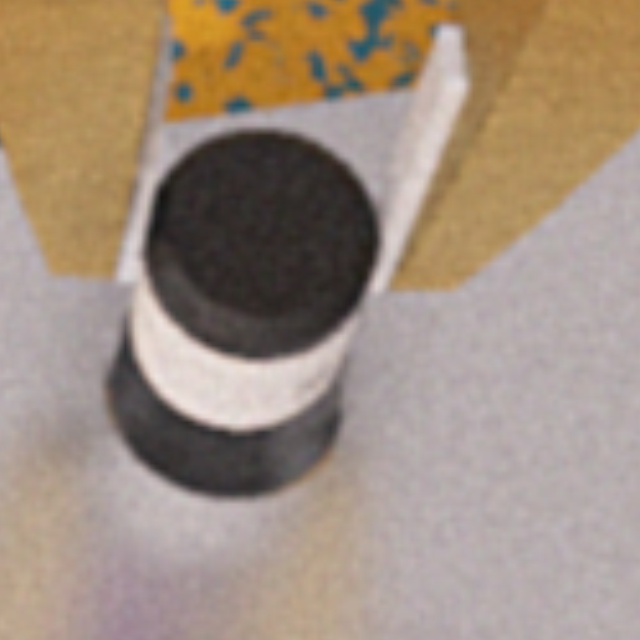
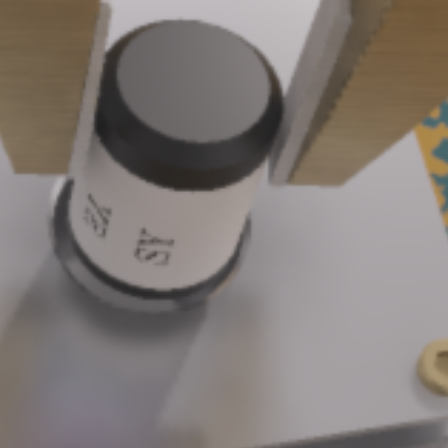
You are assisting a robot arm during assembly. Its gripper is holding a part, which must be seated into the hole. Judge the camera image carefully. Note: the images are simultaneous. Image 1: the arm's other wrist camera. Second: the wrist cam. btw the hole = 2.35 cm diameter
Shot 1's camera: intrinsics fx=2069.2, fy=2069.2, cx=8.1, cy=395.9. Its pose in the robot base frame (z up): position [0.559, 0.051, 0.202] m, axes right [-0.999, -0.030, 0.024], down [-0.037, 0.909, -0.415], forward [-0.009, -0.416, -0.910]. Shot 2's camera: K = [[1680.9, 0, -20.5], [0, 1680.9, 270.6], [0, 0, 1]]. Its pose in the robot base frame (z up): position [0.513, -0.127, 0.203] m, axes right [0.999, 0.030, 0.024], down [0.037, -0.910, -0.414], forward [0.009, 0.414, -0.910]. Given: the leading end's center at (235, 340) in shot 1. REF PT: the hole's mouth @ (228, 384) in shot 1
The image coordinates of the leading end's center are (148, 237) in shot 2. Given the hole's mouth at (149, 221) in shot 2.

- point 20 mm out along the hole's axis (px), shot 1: (255, 290)
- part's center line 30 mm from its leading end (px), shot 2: (193, 80)
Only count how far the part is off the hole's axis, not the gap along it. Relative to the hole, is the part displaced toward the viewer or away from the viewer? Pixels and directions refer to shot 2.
Toward the viewer
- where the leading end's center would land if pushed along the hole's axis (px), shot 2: (146, 247)
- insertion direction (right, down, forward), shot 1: [-0.02, 0.41, 0.91]
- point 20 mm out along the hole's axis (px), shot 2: (169, 142)
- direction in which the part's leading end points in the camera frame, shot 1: [0.02, 0.29, 0.96]
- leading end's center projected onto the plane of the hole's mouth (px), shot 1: (231, 352)
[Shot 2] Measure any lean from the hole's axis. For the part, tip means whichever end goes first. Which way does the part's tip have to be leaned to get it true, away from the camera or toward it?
Away
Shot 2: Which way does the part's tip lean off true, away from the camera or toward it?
Toward
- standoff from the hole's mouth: 2.8 mm
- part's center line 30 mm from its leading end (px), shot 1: (264, 227)
